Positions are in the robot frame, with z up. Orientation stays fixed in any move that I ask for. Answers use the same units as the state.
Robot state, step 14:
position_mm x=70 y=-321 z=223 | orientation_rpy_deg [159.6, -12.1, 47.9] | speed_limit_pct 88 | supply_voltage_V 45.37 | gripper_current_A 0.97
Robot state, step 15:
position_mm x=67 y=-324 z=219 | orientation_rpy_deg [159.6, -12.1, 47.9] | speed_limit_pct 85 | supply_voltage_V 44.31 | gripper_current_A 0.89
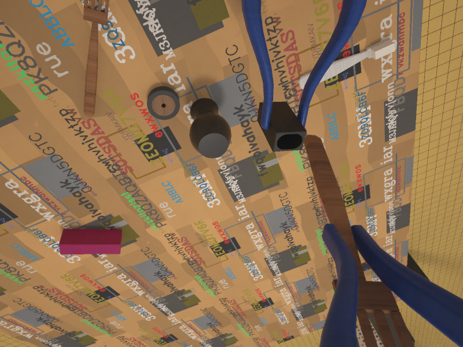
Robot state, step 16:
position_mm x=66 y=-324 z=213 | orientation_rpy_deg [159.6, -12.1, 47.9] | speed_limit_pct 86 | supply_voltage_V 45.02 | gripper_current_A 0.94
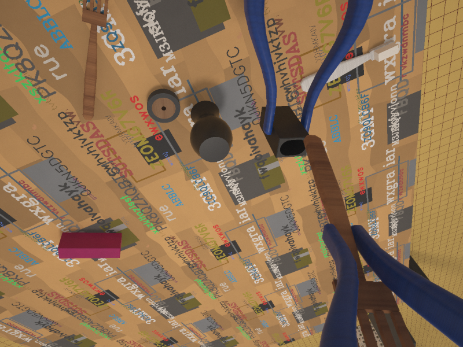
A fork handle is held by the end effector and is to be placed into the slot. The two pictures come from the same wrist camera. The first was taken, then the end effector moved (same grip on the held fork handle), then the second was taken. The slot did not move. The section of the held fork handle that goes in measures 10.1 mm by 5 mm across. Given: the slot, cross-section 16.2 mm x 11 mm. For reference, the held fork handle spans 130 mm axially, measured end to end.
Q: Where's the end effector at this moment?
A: x=66 y=-324 z=213
